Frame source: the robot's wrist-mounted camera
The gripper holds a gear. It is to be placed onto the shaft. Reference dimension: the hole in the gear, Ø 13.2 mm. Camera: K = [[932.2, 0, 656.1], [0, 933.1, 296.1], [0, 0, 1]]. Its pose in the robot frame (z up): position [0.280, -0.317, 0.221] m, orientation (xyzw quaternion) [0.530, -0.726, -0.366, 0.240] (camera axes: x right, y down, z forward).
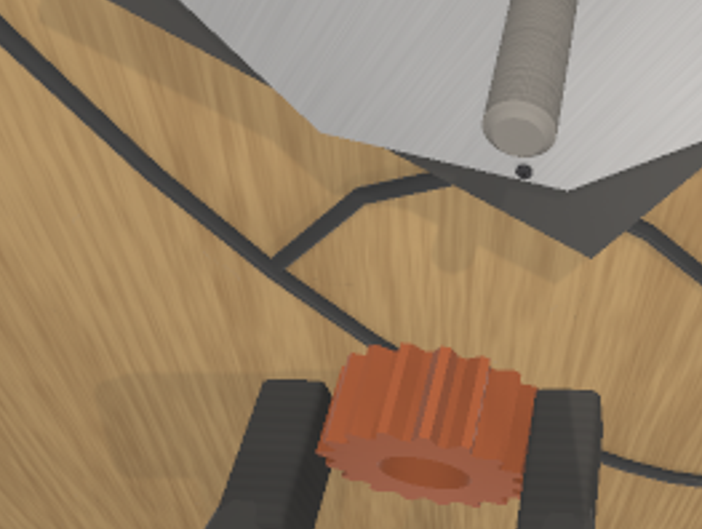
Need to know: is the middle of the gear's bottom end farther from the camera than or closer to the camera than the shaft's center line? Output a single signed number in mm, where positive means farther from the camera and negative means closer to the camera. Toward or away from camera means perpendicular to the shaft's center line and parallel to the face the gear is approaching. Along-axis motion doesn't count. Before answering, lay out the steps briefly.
Leading end at (444, 389), shaft at (518, 137)
Gap along the axis ≈ 44.0 mm
Pushed straight on, it lands at (489, 179)
Its miss has a component of 47.0 px farther from the camera
Scale that way ≈ 4.11 px/mm
Offset = 47.0 / 4.11 = 11.4 mm
Final answer: 11.4
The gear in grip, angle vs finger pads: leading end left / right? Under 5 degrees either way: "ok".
ok
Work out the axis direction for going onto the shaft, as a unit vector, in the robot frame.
[0.00, 0.00, -1.00]
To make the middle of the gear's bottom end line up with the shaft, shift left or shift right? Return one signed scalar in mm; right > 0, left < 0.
3.4
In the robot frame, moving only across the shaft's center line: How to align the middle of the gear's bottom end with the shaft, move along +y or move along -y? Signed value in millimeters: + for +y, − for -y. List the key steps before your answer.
Move right ≈ 3.4 mm, along [-0.57, -0.82, 0.00]
Move farther from the camera ≈ -11.4 mm, along [-0.82, 0.57, 0.00]
y: 3.4 × -0.82 + -11.4 × 0.57 = -9.3 mm
Final answer: -9.3
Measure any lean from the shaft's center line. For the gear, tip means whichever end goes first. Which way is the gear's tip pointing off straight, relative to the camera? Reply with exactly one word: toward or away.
toward
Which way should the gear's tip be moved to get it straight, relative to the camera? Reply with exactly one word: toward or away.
away
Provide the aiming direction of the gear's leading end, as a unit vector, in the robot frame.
[0.12, -0.11, -0.99]
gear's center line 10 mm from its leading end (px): (429, 452)
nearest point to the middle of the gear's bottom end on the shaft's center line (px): (476, 351)
